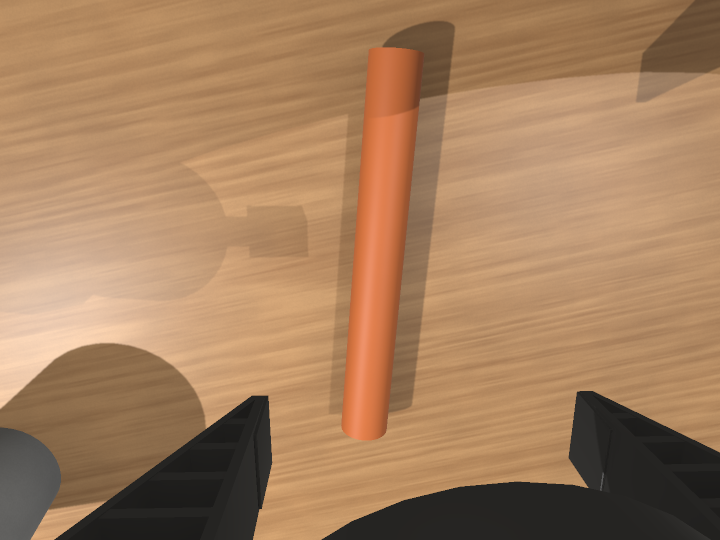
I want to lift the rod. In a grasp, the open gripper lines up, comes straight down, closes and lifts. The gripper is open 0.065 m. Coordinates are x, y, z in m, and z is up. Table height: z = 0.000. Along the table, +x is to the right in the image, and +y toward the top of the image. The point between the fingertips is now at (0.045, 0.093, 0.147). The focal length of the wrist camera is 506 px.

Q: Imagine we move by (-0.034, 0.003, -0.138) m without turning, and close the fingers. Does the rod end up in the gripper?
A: No.
